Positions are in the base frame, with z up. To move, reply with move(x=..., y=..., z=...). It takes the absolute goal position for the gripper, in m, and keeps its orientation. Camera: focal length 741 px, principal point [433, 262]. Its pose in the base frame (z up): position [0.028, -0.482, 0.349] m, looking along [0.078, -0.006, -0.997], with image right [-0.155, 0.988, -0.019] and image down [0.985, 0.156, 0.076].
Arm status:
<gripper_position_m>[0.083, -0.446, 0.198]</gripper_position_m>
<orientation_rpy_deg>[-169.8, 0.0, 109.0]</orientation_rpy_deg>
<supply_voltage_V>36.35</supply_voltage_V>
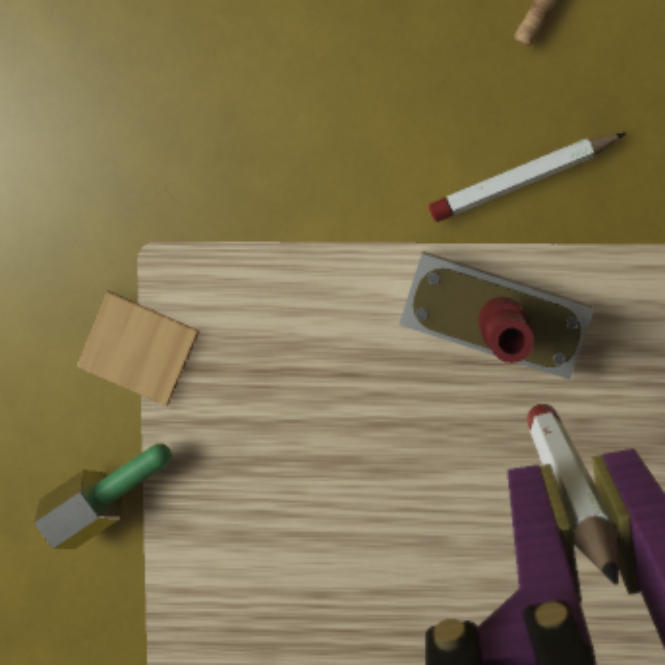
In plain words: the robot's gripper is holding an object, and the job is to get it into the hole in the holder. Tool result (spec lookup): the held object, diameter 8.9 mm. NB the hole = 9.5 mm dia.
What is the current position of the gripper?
[0.083, -0.446, 0.198]
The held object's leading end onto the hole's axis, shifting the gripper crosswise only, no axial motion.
move(x=0.072, y=-0.452, z=0.198)
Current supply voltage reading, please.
36.35 V
